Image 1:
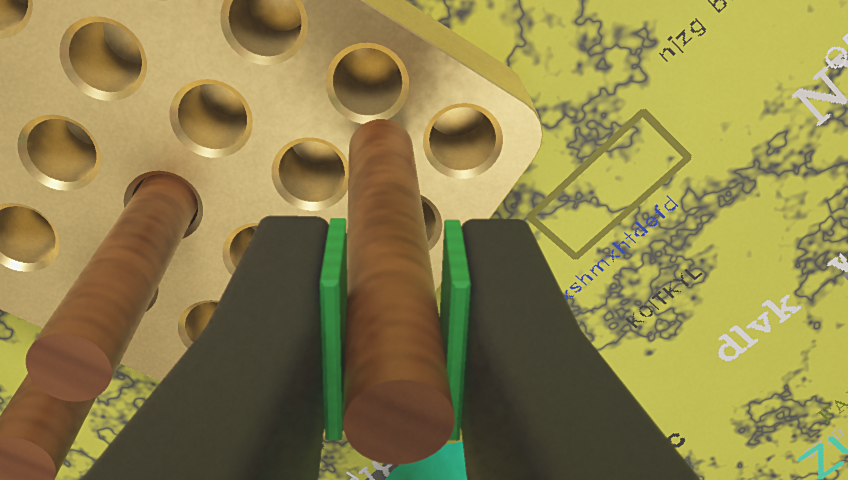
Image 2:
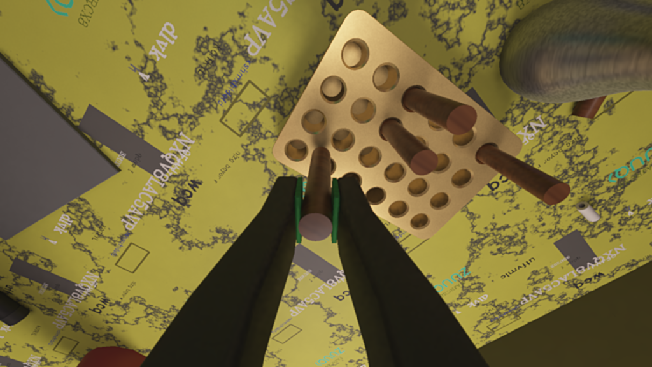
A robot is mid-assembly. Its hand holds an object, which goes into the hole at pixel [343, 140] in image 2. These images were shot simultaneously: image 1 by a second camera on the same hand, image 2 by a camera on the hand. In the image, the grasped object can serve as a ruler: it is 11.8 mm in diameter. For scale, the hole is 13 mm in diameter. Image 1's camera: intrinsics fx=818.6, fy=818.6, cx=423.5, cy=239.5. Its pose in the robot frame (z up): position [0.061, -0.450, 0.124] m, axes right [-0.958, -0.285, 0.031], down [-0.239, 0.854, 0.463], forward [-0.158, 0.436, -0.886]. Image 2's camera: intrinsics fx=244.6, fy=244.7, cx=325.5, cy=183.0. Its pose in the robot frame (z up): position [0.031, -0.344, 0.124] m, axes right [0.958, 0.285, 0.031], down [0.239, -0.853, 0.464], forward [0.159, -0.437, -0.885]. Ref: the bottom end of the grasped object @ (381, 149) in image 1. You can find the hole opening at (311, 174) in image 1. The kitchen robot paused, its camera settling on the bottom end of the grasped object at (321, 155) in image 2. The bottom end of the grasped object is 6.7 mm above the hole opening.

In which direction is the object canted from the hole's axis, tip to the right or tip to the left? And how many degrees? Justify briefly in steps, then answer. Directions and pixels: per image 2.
Tip at (321, 155)
50 mm back along its center line: (318, 194)
If it were straight, that would be at (322, 197)
The difference has a component of 4.0 px to the left
At about 2.29 px/mm, that's 4.0 / 2.29 = 1.7 mm
Its back end leans asin(1.7 / 50) = 2° that way, so its tip points to the right
So: right, 2°
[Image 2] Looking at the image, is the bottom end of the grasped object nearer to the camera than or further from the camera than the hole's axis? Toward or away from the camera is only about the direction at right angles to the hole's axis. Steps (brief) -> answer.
Image 2: tip at (321, 155), hole at (343, 140)
Image 1: tip at (381, 149), hole at (311, 174)
Let g be the gap along the axis, d the offset away from image 2's camera, and s the offset to the right in image 2
s ≈ -15.0 mm
In image 2 it looks 5.0 mm out along the axis: 0.32 g + 0.94 d + 0.14 s = 5.0
In image 1 it looks -7.6 mm out along the axis: 0.4 g - 0.83 d + 0.38 s = -7.6
Solving: g = 6.4 mm, d = 5.4 mm
So: further
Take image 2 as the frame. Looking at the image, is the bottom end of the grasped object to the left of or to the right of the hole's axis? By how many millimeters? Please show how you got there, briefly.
Tip at (321, 155), hole at (343, 140)
Gap along the axis ≈ 6.7 mm
Pushed straight in, it lands at (321, 152)
Its miss has a component of 23.6 px to the left
Scale that way ≈ 1.57 px/mm
Offset = 23.6 / 1.57 = 15.0 mm
So: left, 15.0 mm
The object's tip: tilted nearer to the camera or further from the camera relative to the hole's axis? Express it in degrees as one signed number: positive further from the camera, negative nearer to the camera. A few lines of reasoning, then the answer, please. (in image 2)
Tip at (321, 155)
50 mm back along its center line: (318, 194)
If it were straight, that would be at (322, 197)
The difference has a component of 3.7 px nearer to the camera
At about 1.99 px/mm, that's 3.7 / 1.99 = 1.9 mm
Its back end leans asin(1.9 / 50) = 2° that way, so its tip points further from the camera
So: 2
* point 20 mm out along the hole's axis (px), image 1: (300, 219)
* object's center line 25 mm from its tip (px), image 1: (385, 211)
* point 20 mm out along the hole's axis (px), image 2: (346, 151)
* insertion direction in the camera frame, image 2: [-0.03, -0.46, 0.89]
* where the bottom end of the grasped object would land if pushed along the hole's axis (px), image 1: (381, 136)
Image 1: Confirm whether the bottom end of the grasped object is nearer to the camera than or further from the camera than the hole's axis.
nearer
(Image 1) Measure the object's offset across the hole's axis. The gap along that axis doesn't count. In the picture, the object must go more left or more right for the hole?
More left
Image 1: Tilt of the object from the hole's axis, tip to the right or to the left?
left
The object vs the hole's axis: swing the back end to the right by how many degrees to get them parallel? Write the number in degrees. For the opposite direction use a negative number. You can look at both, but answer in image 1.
-3
